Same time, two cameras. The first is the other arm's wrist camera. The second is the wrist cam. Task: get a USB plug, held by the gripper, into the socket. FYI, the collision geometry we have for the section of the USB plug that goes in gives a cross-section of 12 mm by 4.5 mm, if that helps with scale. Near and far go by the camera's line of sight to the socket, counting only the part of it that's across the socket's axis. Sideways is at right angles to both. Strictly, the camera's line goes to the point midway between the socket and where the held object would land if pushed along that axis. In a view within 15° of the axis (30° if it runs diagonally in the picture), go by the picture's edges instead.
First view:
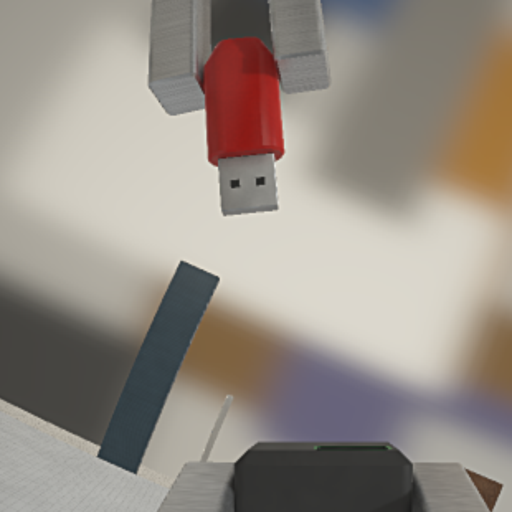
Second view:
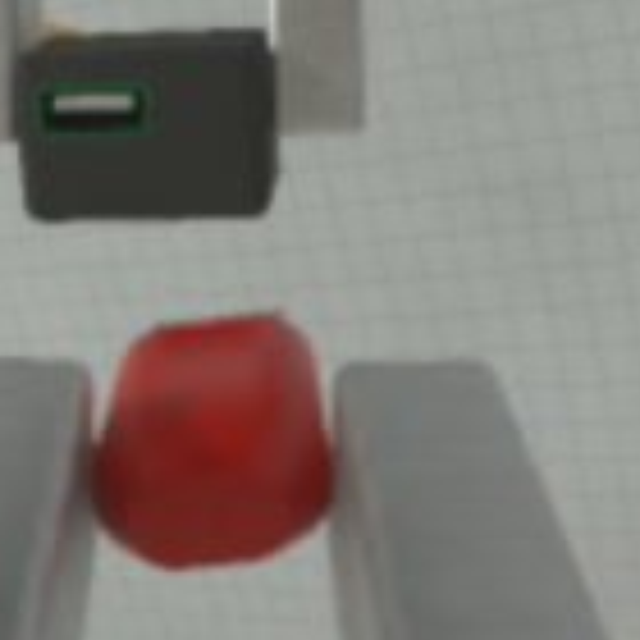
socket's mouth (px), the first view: [352, 447]
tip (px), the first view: [250, 210]
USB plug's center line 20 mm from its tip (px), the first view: [244, 125]
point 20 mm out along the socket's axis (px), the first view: [352, 338]
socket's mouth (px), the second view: [91, 110]
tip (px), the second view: [220, 339]
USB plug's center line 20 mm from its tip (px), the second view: [216, 411]
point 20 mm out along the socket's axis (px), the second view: [54, 153]
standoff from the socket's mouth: 48.2 mm
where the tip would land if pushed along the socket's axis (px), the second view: [268, 189]
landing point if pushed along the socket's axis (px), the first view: [246, 442]
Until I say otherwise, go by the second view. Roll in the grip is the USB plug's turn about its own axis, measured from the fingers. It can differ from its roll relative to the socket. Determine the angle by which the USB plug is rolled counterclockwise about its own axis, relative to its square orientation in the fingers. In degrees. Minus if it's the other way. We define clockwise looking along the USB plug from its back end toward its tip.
7.7
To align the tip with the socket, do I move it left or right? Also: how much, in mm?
23.2 mm left
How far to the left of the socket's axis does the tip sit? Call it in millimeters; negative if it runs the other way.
-23.2
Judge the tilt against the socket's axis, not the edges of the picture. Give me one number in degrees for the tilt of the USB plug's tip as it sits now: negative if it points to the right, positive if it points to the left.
+2.2°
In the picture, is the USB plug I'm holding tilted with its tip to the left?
Yes
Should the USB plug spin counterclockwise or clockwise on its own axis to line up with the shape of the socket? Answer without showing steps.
clockwise
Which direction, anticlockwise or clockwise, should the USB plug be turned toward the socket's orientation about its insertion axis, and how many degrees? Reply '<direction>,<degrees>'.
clockwise,4.2
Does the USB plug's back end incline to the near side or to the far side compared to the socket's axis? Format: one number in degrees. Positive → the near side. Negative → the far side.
8.0
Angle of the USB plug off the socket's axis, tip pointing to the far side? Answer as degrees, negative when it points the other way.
8.0
